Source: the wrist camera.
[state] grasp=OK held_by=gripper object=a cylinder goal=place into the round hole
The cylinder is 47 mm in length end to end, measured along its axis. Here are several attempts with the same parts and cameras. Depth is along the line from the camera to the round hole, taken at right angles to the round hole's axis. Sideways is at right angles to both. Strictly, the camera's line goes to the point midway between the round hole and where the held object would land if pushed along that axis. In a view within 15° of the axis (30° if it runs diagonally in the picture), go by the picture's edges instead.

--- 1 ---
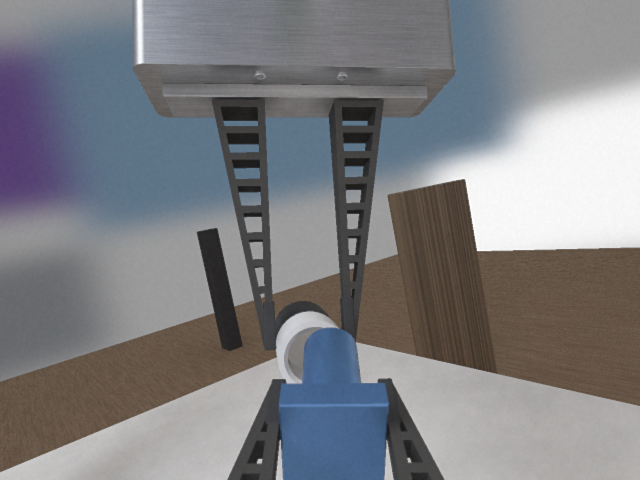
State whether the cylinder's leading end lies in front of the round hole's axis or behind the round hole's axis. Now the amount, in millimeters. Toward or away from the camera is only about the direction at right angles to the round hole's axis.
In front, 1 mm

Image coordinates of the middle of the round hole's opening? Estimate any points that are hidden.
(315, 357)

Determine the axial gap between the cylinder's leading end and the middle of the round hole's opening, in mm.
5 mm

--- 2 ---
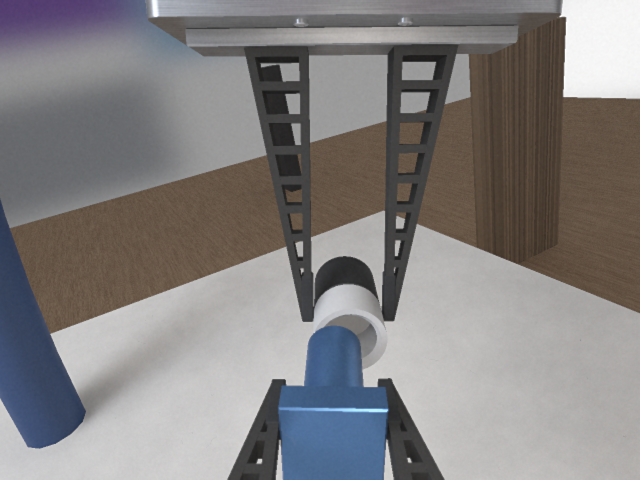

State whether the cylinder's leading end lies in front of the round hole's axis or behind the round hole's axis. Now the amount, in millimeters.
In front, 1 mm

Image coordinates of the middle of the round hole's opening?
(350, 341)

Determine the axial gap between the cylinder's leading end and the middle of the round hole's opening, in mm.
4 mm

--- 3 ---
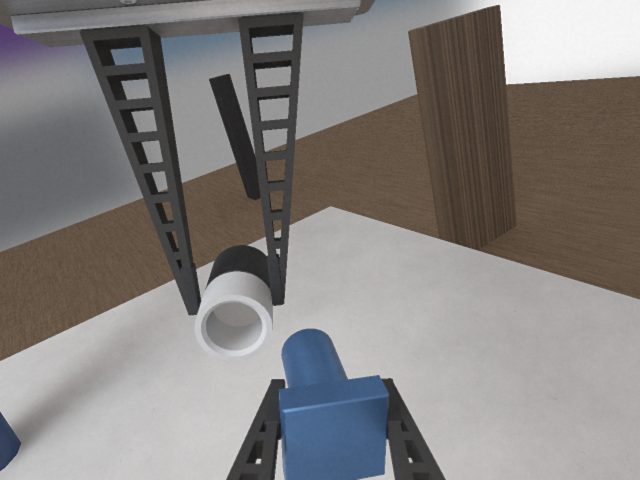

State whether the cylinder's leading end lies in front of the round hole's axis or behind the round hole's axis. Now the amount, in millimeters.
Behind, 8 mm

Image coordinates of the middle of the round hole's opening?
(233, 329)

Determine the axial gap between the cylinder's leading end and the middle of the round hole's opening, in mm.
3 mm

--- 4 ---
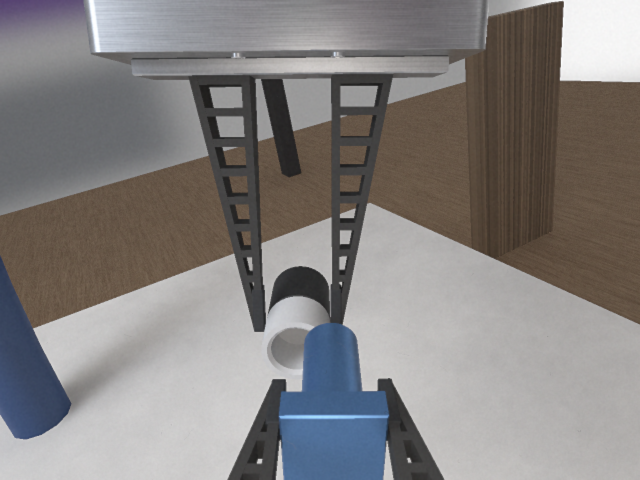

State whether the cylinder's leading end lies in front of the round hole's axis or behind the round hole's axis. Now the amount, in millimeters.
In front, 13 mm

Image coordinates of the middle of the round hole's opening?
(296, 351)

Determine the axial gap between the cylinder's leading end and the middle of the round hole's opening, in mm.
12 mm

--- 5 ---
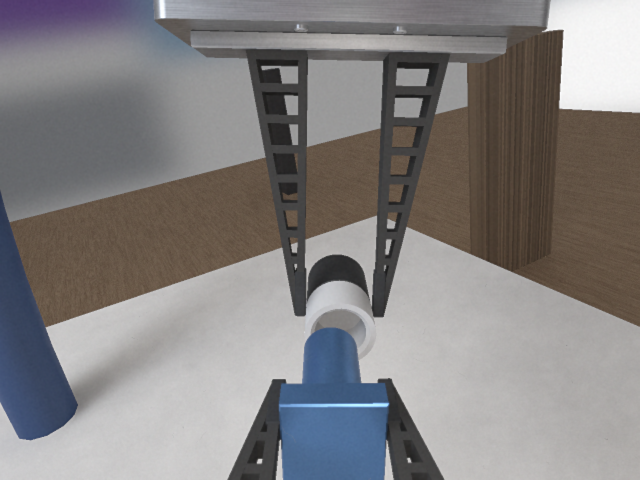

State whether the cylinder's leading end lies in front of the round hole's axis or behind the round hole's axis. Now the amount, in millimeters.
In front, 1 mm

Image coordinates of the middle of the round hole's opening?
(340, 335)

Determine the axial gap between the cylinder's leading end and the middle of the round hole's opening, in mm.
11 mm

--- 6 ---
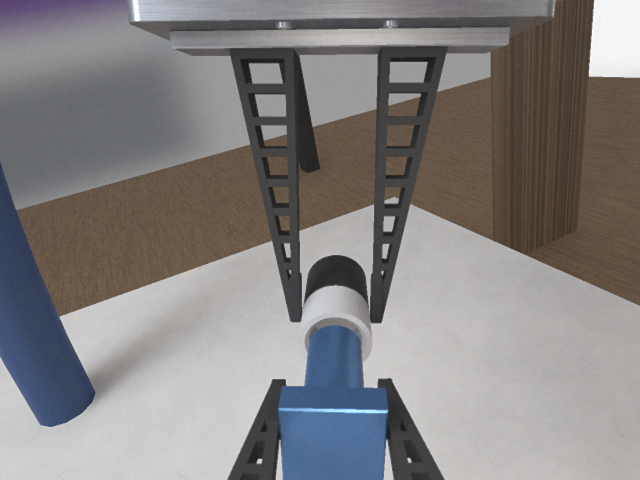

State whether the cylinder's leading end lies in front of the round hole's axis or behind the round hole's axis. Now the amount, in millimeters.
In front, 2 mm

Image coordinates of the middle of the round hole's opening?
(335, 343)

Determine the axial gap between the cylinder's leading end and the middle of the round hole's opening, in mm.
5 mm

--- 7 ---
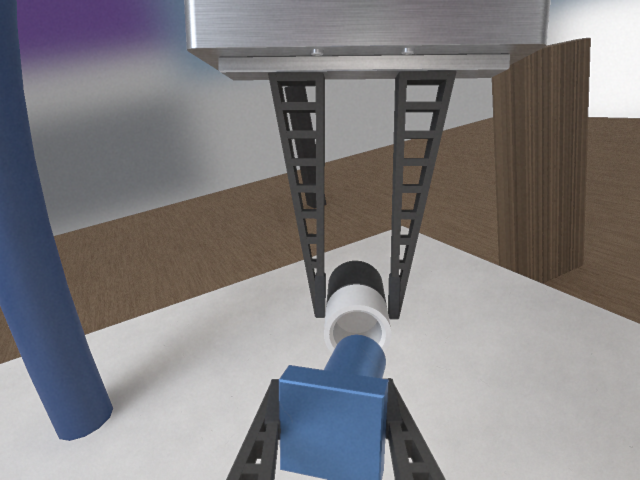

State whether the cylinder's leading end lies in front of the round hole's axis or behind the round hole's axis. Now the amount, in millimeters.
In front, 3 mm

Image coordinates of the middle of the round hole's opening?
(357, 335)

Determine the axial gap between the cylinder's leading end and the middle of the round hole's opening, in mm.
23 mm

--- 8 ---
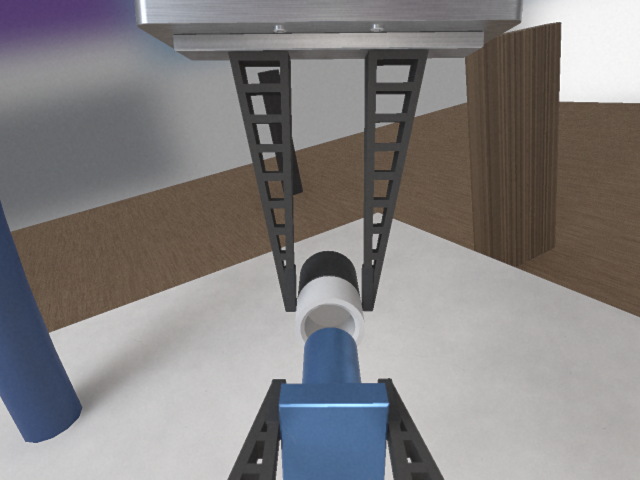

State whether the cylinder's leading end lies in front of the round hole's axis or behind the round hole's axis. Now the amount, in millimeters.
0 mm

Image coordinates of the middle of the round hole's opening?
(329, 329)

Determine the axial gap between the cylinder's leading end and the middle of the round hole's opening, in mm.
15 mm
